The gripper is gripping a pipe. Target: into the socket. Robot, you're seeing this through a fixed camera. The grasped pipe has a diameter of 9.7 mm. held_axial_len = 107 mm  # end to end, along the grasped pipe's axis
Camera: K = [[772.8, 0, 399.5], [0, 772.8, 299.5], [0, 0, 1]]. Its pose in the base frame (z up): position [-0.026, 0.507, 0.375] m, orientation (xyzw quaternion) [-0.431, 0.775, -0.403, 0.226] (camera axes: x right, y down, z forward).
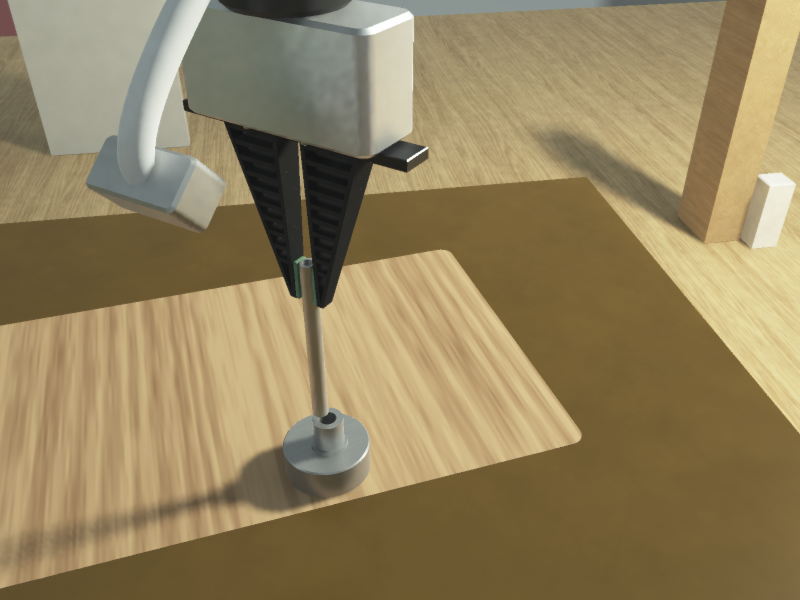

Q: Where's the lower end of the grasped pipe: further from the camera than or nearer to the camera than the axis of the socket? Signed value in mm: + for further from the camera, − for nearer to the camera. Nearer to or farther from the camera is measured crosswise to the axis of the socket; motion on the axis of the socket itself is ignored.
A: -0.3
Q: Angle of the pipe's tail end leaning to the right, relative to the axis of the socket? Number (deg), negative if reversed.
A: 0
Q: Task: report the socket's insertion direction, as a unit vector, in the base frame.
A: [0.00, 0.00, -1.00]
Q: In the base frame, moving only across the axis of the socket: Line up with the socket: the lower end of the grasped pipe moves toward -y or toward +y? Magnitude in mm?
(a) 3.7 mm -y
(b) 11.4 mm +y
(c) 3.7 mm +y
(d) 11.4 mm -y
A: a
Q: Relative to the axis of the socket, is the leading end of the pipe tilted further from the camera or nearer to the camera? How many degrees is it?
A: 0°
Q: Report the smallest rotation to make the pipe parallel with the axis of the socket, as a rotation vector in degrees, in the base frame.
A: [0, 0, 0]
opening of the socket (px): (327, 418)
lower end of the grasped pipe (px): (320, 411)
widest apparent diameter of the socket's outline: 18 px
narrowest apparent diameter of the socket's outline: 12 px
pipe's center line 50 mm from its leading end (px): (315, 347)
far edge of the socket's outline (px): (327, 412)
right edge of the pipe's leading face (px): (328, 411)
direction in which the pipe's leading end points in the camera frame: [0.00, 0.82, 0.57]
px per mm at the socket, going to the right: 1.6
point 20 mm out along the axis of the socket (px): (325, 393)
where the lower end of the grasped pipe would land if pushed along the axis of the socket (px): (321, 419)
